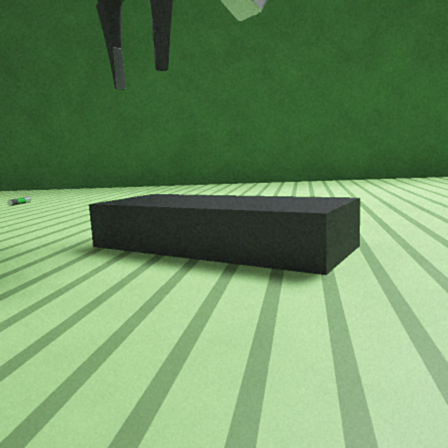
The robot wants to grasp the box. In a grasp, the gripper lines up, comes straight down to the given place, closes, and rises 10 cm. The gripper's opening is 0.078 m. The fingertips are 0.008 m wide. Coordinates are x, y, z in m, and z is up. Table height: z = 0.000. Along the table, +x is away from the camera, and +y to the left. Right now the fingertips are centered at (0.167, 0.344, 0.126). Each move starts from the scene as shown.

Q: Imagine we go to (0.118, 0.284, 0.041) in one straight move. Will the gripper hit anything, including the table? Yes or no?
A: No

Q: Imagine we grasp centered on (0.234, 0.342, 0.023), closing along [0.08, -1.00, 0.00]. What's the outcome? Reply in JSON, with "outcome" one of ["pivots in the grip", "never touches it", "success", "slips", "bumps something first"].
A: {"outcome": "never touches it"}

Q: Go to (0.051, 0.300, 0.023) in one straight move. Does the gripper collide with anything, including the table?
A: No.

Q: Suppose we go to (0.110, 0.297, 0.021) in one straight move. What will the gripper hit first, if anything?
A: The box

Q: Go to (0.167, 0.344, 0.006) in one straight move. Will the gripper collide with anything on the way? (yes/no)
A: yes

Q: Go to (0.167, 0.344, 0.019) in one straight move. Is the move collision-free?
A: No.
